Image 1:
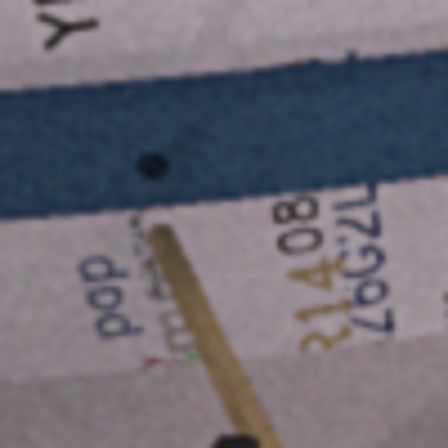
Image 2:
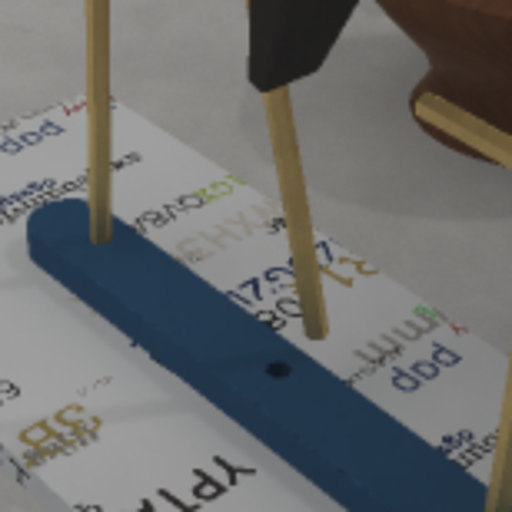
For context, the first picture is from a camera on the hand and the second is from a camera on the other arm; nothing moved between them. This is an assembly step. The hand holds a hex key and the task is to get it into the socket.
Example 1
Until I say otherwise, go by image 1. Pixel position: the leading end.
(160,234)
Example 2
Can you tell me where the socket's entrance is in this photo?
(152,165)
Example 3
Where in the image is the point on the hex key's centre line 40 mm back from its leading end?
(247,415)
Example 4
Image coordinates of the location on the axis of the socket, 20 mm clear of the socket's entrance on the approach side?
(162,262)
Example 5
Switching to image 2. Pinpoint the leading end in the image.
(317,335)
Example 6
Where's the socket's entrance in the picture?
(278,370)
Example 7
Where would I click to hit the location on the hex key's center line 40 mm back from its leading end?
(281,125)
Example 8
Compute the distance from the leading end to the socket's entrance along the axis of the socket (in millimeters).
3.4 mm
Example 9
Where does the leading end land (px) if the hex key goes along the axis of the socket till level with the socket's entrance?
(316,351)
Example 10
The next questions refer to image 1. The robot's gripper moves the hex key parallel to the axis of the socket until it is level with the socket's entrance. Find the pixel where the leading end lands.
(158,218)
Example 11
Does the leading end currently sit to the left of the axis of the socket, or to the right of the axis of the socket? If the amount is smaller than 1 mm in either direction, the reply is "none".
none
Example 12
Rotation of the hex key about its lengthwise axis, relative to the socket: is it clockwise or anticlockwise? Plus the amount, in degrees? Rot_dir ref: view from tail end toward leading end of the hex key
Can't tell exactly from this view: probably between 42° clockwise and 4° clockwise. A closer look or another angle would help.
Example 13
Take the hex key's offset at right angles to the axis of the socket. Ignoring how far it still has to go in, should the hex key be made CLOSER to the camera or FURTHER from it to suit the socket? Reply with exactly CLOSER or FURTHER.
CLOSER
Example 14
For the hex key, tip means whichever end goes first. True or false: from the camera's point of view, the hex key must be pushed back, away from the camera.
False
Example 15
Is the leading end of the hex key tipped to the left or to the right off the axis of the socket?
left
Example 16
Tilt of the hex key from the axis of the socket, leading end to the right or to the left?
left
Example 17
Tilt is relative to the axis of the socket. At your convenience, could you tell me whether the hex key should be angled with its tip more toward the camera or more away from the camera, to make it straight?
Toward
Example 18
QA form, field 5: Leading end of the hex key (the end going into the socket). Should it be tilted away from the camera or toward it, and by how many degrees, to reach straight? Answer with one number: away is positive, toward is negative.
-7°
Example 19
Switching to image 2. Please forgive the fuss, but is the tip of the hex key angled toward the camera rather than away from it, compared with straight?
Yes
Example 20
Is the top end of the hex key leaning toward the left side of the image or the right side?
Left side
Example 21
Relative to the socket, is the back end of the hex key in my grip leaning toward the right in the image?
No
